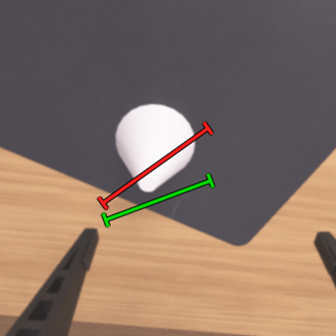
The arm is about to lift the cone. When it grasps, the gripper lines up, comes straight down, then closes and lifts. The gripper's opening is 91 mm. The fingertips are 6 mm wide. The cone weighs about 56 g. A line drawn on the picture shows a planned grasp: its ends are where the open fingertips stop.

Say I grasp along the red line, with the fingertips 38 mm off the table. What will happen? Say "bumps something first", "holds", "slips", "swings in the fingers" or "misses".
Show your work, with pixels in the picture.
Open fingertips: (102, 203) and (208, 128)
Way in: clear.
The fingers overlap it by 19 mm from their tips.
Width at the pads: 25 mm
Once gripped, the pads press on it about 25° from head-on.
Weight: about 56 g
Center of mass: (153, 154), 0 mm horizontally from the middle of where it's gripped
The pads can hold that.
Answer: holds
